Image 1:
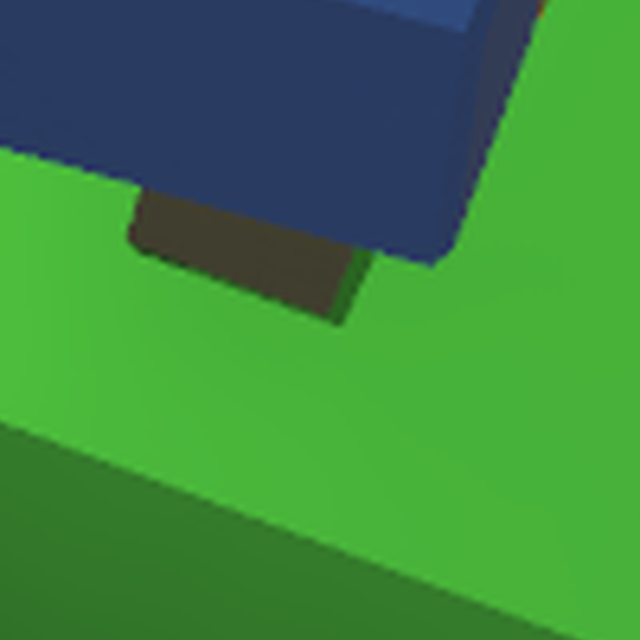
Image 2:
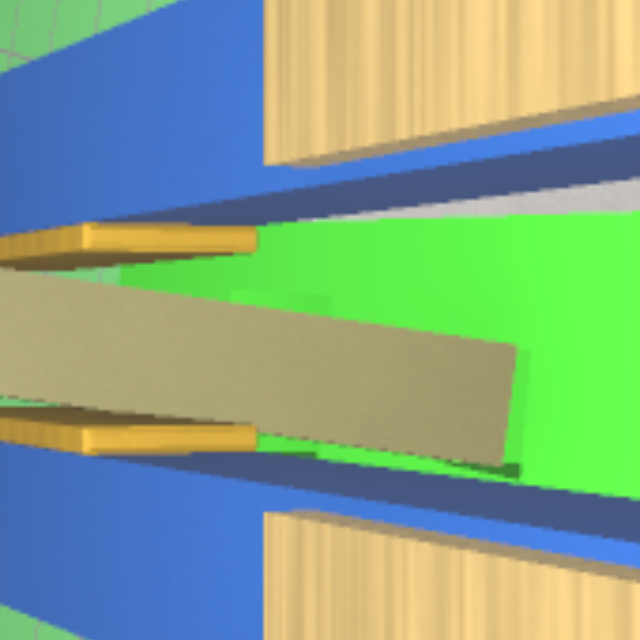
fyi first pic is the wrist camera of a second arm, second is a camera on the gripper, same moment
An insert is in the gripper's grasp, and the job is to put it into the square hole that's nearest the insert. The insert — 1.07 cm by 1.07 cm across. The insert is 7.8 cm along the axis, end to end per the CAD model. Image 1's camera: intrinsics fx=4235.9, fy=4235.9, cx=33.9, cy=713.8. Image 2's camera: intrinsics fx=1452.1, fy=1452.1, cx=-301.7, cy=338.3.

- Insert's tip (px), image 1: (260, 189)
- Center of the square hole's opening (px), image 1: (276, 202)
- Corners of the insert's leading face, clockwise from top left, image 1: (194, 64), (393, 139), (327, 316), (124, 240)
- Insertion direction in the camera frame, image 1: [-0.04, 0.47, 0.88]
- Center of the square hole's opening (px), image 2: (479, 408)
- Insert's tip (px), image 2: (473, 403)
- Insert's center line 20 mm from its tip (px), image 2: (261, 373)
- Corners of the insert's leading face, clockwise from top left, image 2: (446, 345), (518, 344), (502, 467), (431, 458)
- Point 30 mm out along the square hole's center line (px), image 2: (177, 398)
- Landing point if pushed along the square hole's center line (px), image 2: (485, 404)
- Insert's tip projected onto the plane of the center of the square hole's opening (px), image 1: (258, 204)

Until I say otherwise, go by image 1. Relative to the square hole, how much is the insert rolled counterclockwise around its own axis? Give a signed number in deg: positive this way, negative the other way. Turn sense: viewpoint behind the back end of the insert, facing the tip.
4

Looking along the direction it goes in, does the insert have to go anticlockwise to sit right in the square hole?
No

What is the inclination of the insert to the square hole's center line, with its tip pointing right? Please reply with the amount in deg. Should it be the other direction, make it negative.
-6

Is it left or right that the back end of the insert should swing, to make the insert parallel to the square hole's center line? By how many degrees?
Left, 6 degrees

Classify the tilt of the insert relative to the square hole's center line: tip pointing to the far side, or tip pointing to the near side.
Far side
